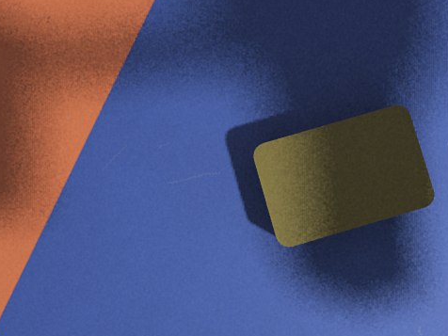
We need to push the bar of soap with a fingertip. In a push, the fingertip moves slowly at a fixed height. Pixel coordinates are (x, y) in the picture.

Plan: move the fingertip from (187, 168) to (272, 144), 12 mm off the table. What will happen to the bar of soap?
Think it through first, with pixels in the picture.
In the picture, it goes mostly right.
The center of mass is at (341, 174).
The push's line passes above the center of mass.
Pushing right, above the center of mass, turns it clockwise.
Answer: It slides, and turns clockwise by about 10° (seen from above).
